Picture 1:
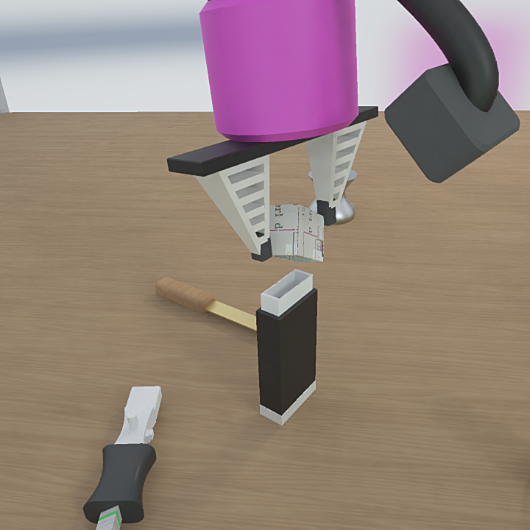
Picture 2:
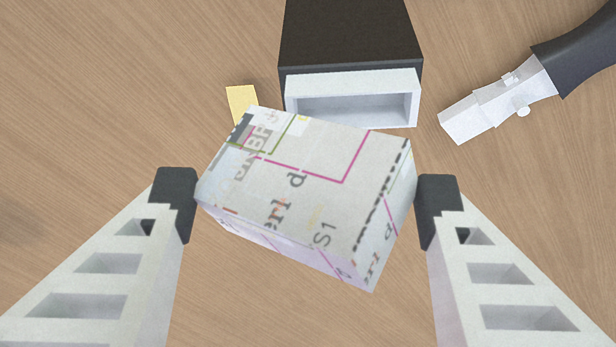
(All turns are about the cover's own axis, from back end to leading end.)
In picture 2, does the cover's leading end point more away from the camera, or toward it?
away
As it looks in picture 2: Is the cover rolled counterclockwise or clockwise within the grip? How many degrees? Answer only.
22° counterclockwise
